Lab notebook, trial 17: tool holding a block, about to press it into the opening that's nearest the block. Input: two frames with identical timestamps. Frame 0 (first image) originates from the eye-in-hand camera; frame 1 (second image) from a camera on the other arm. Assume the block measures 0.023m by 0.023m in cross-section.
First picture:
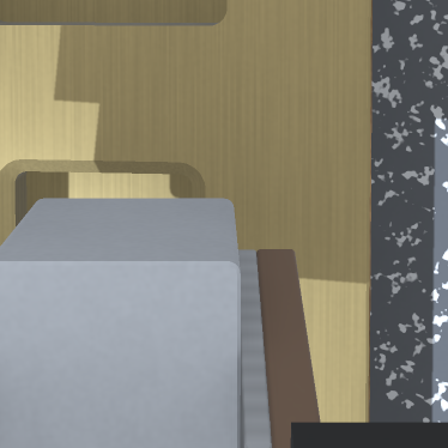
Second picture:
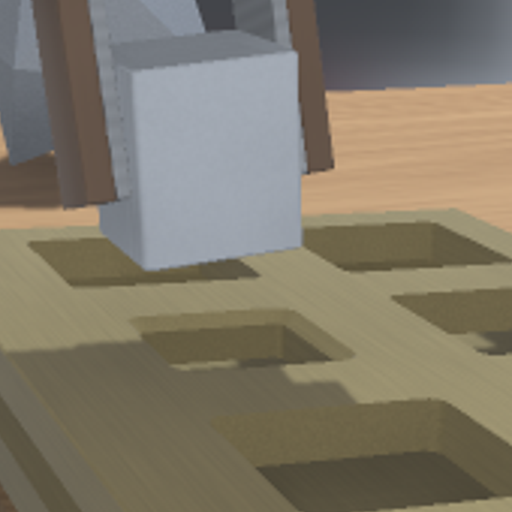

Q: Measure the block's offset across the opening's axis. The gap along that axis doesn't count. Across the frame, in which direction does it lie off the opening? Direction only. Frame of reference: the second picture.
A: left
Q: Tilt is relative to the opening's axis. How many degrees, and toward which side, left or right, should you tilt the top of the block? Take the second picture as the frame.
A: 5 degrees, right
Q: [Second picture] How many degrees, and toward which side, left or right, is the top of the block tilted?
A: 5 degrees, left
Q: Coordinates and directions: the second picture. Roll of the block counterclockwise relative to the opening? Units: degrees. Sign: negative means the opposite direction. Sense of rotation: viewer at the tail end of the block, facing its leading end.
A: 0
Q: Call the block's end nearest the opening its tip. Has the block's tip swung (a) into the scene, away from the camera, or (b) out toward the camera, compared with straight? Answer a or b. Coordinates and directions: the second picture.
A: a
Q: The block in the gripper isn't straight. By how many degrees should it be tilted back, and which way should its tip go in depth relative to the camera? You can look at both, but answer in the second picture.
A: 3°, tip toward the camera
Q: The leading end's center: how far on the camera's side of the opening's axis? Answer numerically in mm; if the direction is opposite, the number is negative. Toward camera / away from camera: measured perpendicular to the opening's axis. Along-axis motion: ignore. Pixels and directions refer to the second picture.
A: 3.7
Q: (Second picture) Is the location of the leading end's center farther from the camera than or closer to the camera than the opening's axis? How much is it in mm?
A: Closer, 3.7 mm
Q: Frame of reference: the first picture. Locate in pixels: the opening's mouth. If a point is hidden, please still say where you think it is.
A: (100, 266)
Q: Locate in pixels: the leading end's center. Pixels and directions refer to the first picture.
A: (134, 296)
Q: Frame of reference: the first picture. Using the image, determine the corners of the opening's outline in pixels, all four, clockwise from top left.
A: (10, 174), (190, 177), (190, 359), (12, 352)
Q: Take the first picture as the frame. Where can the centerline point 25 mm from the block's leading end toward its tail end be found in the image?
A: (112, 383)
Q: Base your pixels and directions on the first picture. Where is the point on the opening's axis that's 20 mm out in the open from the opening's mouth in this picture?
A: (62, 319)
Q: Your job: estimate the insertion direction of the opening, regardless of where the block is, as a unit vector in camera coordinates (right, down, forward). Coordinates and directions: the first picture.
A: [0.10, -0.05, 0.99]
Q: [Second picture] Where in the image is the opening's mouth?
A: (238, 337)
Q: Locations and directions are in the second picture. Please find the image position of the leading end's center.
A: (198, 239)
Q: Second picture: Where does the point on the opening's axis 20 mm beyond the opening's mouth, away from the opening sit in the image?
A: (245, 203)
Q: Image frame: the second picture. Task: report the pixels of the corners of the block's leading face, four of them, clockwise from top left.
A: (98, 232), (245, 210), (305, 248), (145, 273)
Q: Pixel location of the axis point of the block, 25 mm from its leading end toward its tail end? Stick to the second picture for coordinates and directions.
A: (188, 59)
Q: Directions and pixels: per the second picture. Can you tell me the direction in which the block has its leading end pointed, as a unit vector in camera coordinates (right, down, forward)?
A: [0.06, 0.90, 0.42]
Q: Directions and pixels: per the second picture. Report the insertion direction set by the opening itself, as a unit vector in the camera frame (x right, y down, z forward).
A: [-0.03, 0.92, 0.38]
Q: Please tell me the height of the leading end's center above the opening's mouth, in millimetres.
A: 15.3 mm
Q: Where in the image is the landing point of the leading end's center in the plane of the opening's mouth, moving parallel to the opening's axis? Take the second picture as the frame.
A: (194, 343)
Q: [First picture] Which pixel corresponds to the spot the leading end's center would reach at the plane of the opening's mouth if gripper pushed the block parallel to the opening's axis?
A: (154, 258)
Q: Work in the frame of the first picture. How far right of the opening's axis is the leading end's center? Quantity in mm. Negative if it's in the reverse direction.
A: 7.3
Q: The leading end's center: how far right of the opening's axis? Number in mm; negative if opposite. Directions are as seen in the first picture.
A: 7.3
